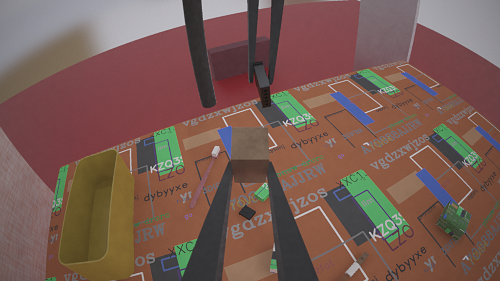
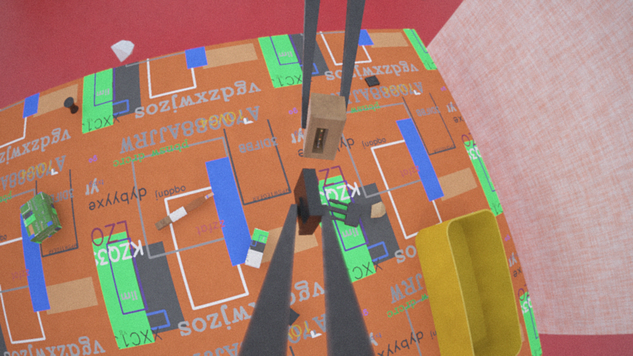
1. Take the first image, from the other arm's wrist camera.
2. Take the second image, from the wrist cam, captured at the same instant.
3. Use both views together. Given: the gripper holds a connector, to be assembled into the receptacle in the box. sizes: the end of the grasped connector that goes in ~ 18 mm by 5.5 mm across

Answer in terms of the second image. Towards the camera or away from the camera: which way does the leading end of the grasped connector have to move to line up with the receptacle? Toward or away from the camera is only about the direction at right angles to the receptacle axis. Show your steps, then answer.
The second image: leading end at [303, 179], receptacle at [319, 141]
The first image: leading end at [266, 97], receptacle at [253, 142]
Let g be the gap along the axis, d the offset away from the second image's camera, and s the offset to the right in the second image
s ≈ -7.2 mm
In the second image it looks 16.4 mm out along the axis: 0.73 g + 0.69 d + 0.02 s = 16.4
In the first image it looks 26.0 mm out along the axis: 0.88 g - 0.48 d + 0.07 s = 26.0
Solving: g = 27.4 mm, d = -5.0 mm
Answer: away

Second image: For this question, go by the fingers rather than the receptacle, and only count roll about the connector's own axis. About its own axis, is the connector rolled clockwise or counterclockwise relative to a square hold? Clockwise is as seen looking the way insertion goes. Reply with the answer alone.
clockwise

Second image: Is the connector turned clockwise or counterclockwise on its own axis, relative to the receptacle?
clockwise

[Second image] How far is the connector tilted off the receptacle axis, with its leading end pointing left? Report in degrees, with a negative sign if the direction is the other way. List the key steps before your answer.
Leading end at [303, 179]
20 mm back along its center line: [310, 221]
If it were straight, that would be at [302, 220]
The difference has a component of 8.0 px right
At about 2.51 px/mm, that's 8.0 / 2.51 = 3.2 mm
Its back end leans asin(3.2 / 20) = 9° that way, so its leading end points left
Answer: 9

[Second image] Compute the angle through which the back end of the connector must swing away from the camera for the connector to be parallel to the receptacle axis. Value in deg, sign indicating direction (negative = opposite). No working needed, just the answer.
-5

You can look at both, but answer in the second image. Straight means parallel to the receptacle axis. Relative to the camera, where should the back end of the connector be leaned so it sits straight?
Toward the camera
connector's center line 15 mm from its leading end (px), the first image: [261, 80]
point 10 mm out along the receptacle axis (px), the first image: [252, 126]
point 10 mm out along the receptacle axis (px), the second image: [319, 156]
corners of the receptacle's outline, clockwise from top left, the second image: [316, 127], [328, 128], [322, 153], [311, 152]
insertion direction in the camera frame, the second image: [0.00, -0.80, 0.60]
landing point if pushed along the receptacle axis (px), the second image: [305, 134]
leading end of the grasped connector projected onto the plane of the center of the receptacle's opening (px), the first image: [268, 139]
